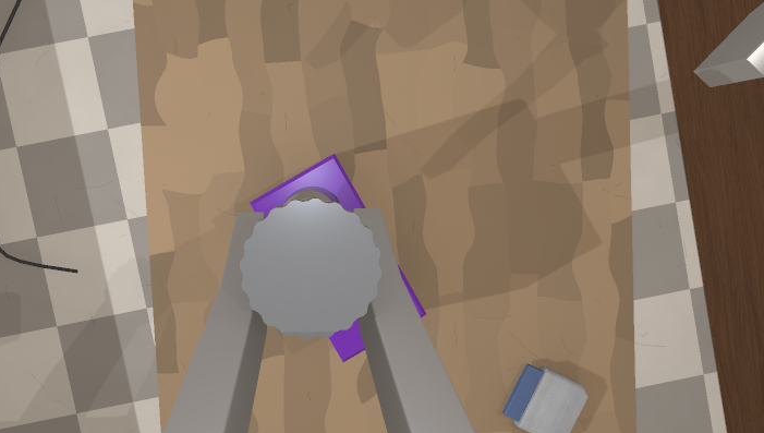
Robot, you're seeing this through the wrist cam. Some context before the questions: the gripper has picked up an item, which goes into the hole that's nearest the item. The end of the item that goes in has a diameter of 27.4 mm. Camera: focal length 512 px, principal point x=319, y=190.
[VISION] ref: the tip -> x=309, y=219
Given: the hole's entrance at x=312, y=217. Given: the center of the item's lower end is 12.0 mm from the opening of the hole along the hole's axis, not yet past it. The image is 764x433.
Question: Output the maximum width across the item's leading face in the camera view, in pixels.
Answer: 52 px

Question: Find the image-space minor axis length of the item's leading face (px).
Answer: 52 px

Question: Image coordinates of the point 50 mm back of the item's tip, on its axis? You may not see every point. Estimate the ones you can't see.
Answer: x=309, y=233

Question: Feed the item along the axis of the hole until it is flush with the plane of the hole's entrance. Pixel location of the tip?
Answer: x=309, y=217

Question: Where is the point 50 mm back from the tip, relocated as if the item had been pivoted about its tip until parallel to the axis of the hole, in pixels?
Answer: x=309, y=233
